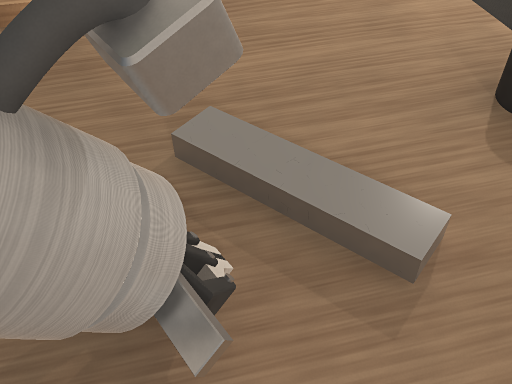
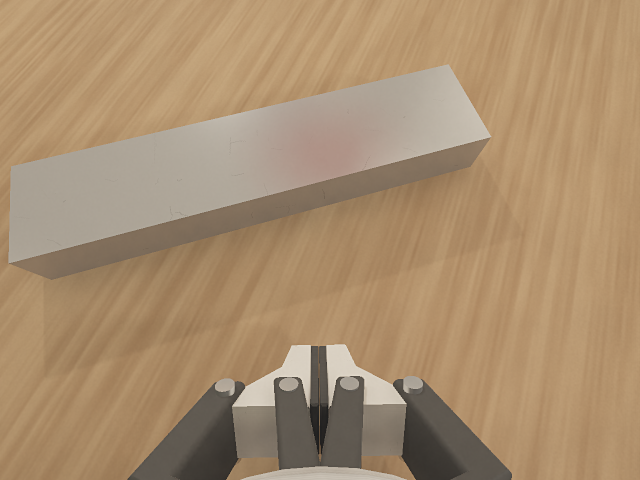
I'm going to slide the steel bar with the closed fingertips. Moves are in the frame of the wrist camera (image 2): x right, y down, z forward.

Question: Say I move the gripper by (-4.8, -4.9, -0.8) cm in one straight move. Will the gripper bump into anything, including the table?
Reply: No

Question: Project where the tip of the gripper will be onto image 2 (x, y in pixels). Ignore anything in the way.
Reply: (146, 201)
